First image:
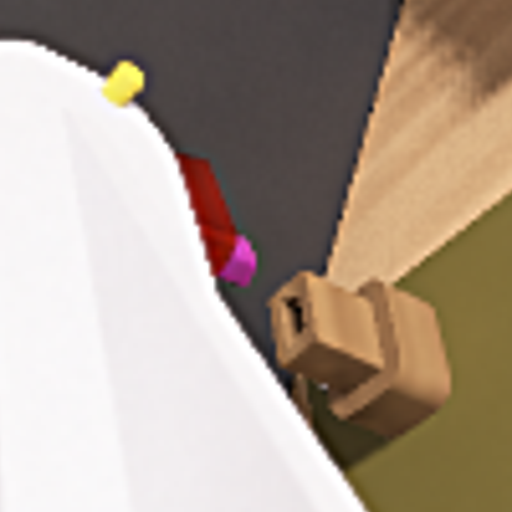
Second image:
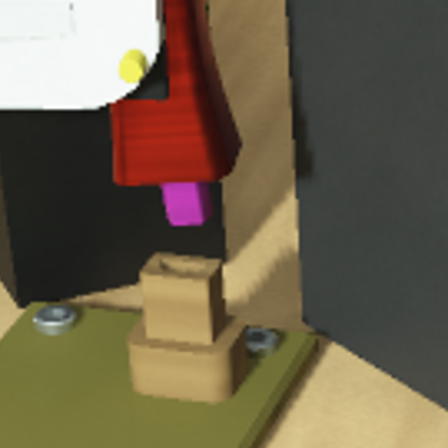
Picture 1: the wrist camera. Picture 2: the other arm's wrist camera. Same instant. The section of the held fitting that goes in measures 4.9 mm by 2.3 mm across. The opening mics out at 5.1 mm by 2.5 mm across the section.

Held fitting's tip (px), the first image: (244, 260)
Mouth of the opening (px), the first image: (292, 318)
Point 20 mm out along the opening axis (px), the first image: (106, 235)
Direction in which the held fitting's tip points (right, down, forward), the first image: [0.82, 0.37, 0.44]
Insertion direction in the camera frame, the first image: [0.84, 0.41, 0.36]
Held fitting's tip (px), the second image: (189, 220)
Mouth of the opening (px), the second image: (181, 266)
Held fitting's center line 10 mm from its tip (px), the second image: (172, 130)
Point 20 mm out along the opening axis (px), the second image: (165, 88)
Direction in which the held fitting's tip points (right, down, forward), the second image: [0.10, 0.80, 0.59]
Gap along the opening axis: 7 mm
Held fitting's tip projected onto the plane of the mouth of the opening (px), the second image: (193, 277)
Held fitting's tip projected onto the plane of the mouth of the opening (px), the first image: (303, 287)
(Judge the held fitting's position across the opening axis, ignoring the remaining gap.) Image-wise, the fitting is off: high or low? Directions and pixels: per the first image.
High
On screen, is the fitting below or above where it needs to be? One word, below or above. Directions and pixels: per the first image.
above
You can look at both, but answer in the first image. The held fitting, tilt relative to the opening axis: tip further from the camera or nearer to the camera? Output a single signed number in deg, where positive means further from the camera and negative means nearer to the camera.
4.7
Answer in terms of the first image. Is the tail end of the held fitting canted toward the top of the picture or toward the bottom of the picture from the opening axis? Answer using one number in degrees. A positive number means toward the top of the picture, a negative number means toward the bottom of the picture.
-1.8
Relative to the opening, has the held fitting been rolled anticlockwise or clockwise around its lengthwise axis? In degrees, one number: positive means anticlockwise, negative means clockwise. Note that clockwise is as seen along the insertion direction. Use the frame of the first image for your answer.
9.9
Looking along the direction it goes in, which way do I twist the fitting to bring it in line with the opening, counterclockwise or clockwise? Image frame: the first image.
Twist it 9.9° clockwise.
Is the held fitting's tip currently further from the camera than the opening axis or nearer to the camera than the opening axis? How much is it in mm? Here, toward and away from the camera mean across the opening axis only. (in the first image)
0 mm
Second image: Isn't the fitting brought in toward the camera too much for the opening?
Yes
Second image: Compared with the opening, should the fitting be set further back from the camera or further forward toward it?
Further back
